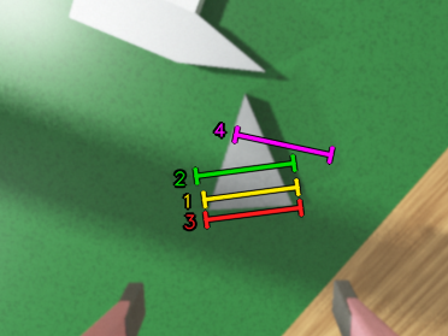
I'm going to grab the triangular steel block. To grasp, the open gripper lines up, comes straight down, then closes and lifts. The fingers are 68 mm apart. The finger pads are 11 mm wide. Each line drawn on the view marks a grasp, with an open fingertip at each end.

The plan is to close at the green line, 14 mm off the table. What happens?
It's held firmly, and lifts cleanly.
